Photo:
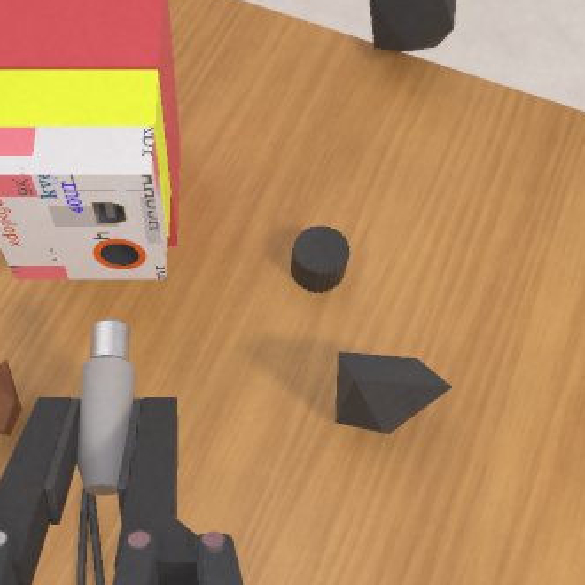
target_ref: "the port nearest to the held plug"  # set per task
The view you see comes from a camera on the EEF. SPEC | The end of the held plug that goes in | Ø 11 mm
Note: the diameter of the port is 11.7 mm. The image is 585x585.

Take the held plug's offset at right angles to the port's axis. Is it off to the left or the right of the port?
left
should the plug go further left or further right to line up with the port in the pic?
further right
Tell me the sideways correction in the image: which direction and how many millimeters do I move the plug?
Right, 1.1 mm
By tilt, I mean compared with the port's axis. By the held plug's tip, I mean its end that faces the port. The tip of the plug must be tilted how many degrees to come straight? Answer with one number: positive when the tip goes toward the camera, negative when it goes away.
+2°
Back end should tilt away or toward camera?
away
